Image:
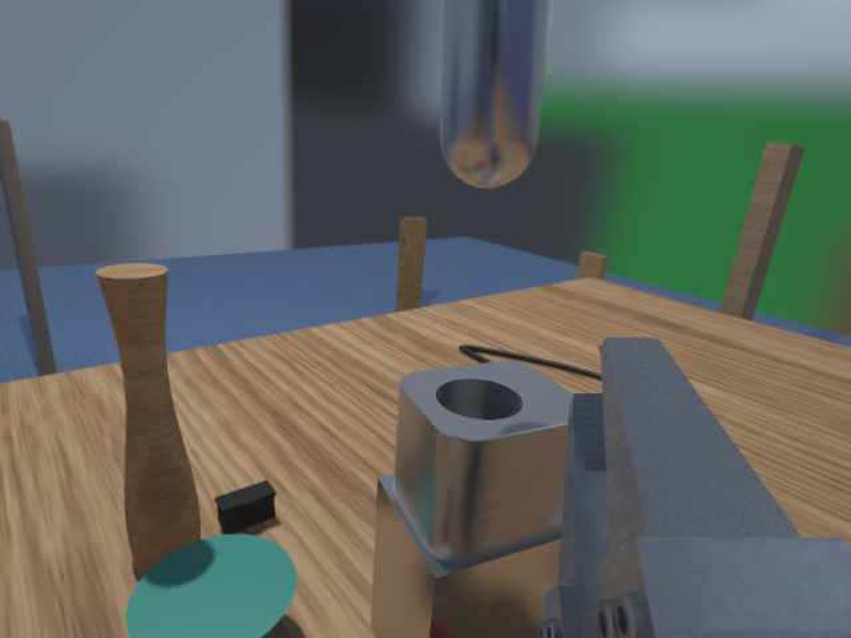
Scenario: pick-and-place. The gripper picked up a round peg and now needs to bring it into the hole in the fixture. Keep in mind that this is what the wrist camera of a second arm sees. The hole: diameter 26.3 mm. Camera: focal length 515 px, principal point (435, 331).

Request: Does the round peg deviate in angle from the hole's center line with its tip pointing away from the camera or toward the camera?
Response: Away

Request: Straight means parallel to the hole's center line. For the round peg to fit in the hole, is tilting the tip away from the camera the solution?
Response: No

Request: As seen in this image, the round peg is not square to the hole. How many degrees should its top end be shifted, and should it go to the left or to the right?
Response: 2 degrees, to the right

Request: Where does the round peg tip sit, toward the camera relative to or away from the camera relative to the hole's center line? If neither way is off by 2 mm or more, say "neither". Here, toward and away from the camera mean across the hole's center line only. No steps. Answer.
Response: neither
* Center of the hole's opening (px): (479, 397)
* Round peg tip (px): (484, 186)
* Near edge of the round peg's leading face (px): (484, 188)
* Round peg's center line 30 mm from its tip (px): (494, 57)
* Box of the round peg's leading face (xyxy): [475, 184, 494, 188]
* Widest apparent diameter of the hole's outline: 87 px
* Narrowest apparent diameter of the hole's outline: 40 px
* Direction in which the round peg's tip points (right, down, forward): [-0.03, 0.90, 0.44]
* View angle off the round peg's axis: 80 degrees
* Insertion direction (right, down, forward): [-0.08, 0.94, 0.34]
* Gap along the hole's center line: 61.2 mm
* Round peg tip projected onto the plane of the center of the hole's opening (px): (462, 394)
